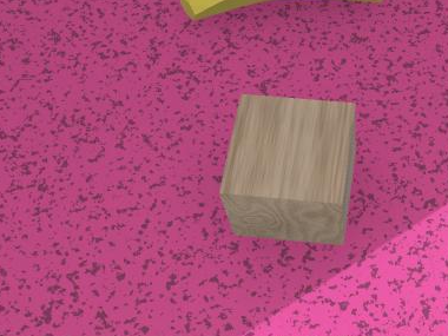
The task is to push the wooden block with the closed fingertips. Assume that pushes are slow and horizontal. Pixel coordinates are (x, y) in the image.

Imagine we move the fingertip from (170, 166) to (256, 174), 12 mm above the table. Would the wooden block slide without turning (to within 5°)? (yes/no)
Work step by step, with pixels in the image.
In the image, it goes mostly right.
The center of mass is at (293, 171). Projected to the push's height, it's at (294, 176).
The push's line passes through the center of mass.
Pushing right, through the center of mass, slides it with almost no turn.
Answer: yes
